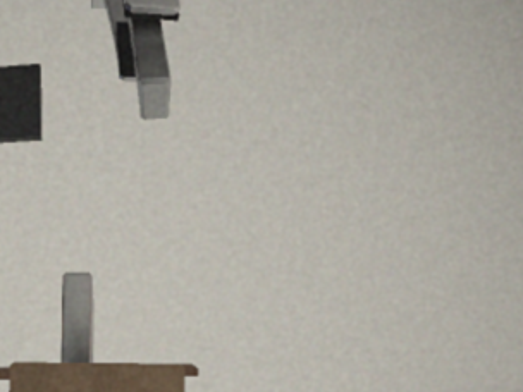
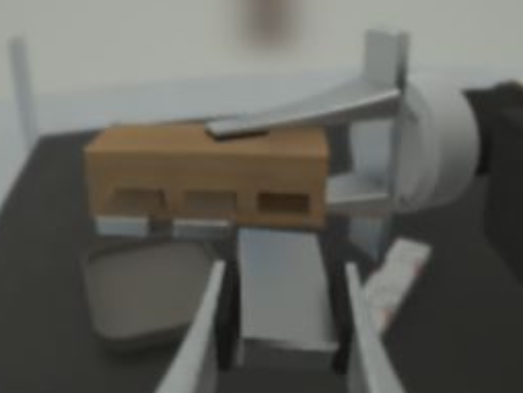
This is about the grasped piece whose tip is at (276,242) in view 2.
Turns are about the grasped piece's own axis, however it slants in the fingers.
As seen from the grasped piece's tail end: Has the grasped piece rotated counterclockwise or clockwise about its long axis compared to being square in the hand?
Clockwise
